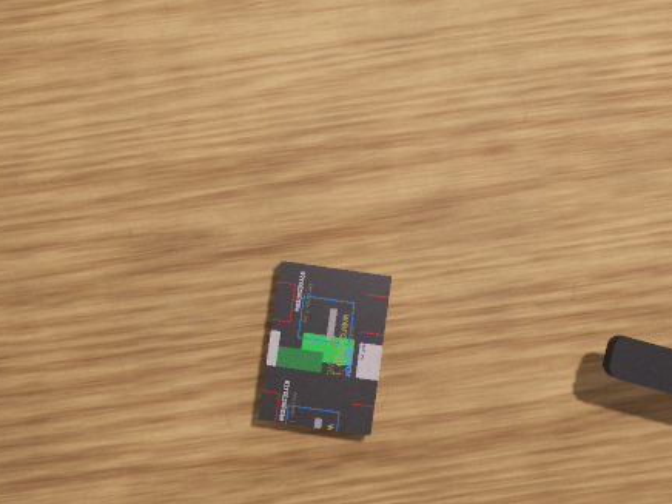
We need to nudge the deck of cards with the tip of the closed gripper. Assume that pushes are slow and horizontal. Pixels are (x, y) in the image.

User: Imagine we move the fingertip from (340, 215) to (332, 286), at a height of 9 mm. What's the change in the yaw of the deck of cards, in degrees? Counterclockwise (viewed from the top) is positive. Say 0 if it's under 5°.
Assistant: 0
